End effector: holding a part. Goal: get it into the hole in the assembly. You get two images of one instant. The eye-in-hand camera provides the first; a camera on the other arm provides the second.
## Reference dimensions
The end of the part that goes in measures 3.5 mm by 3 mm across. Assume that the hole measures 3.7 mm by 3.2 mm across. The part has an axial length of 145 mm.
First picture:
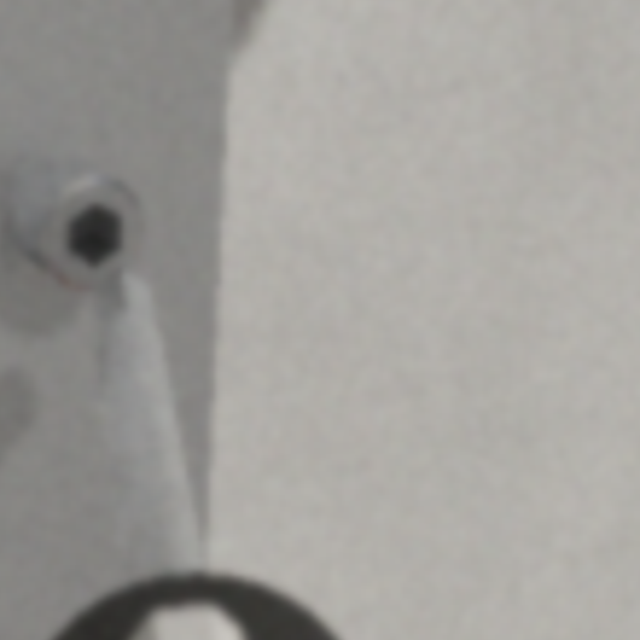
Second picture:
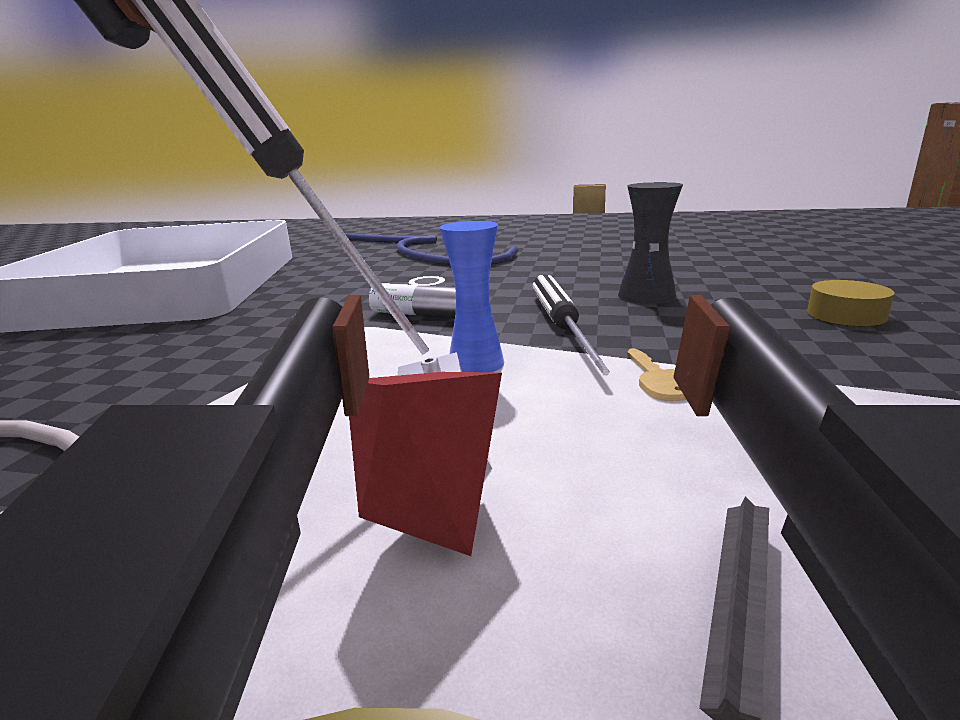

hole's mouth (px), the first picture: [94, 235]
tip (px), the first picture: [120, 299]
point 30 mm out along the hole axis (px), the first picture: [325, 397]
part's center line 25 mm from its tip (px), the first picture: [139, 416]
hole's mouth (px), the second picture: [429, 360]
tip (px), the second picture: [425, 352]
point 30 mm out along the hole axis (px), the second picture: [406, 280]
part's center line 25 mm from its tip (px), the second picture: [383, 294]
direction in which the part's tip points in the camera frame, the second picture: [0.55, 0.77, 0.31]
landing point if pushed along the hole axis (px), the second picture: [428, 362]
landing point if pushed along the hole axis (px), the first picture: [91, 278]
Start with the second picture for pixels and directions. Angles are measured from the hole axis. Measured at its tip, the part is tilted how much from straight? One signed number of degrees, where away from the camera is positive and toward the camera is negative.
-6°
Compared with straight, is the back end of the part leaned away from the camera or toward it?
Away from the camera
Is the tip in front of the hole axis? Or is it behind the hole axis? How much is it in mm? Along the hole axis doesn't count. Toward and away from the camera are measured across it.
in front, 2.4 mm
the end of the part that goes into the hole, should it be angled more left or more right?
left
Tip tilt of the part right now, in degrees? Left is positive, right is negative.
-20°
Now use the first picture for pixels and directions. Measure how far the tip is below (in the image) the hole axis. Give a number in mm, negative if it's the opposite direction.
2.4
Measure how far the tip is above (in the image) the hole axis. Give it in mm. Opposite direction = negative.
-2.4
